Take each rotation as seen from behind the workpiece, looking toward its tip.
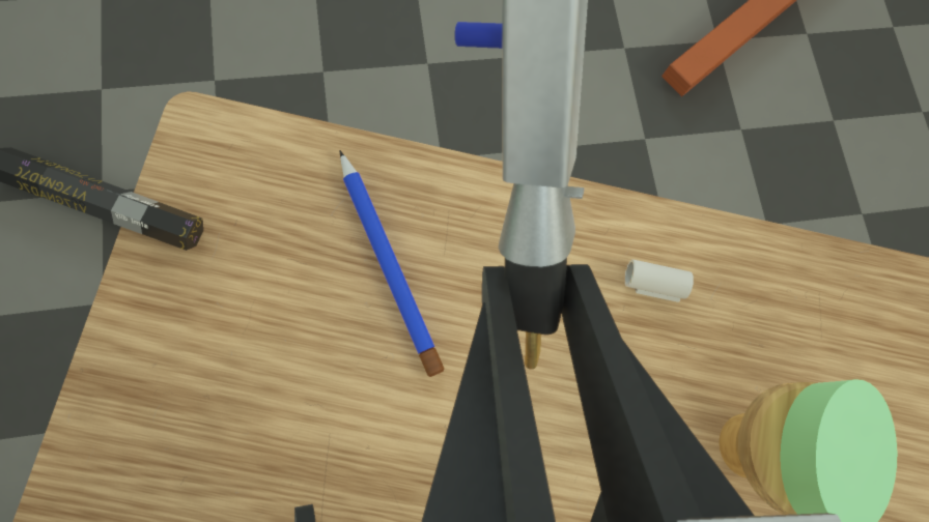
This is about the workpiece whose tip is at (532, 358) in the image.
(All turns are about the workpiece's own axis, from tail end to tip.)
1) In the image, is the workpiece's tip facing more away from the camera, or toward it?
away
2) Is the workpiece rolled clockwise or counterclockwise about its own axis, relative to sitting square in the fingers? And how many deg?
clockwise, 19 degrees
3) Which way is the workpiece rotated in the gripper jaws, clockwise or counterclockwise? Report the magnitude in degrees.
clockwise, 19 degrees
